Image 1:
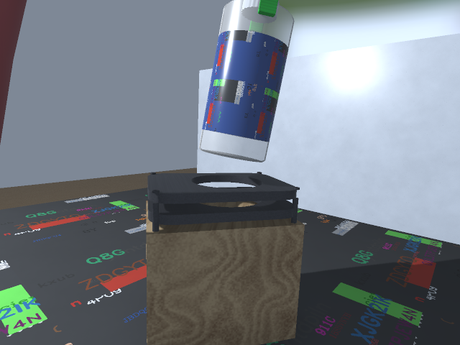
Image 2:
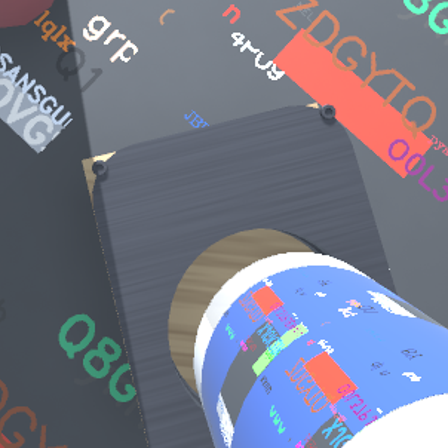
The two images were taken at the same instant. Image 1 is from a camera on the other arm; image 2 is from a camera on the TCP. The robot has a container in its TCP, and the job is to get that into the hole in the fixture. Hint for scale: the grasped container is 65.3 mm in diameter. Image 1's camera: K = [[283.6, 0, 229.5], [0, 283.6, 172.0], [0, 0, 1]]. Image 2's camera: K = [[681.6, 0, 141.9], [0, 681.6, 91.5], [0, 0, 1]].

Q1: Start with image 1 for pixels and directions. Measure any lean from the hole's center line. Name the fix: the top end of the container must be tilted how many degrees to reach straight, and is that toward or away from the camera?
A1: 1.5 degrees toward the camera

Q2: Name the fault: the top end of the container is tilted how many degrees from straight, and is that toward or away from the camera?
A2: 1.5 degrees away from the camera

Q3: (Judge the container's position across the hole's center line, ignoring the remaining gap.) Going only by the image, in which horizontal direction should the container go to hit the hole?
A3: Leftward

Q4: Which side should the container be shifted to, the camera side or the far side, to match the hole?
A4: The camera side, 4.3 mm.

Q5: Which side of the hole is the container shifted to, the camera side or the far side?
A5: The far side, 4.3 mm.

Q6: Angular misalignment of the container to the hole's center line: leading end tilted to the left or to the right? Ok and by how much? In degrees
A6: left, 8.5 degrees

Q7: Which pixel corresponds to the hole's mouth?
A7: (226, 180)

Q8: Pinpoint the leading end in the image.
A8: (231, 155)

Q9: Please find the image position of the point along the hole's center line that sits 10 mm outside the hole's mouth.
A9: (227, 170)

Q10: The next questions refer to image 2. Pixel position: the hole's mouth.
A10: (267, 330)

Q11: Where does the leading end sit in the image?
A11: (297, 356)

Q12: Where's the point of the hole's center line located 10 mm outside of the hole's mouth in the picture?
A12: (274, 335)

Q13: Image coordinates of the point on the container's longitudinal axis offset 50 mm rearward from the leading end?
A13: (355, 434)

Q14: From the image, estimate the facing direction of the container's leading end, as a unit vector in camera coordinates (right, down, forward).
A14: [-0.05, 0.02, 1.00]

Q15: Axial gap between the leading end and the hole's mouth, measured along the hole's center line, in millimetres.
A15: 24.0 mm

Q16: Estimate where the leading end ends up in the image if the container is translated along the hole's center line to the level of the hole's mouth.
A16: (280, 342)

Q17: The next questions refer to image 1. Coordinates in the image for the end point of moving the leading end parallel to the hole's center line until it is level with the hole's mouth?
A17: (230, 180)
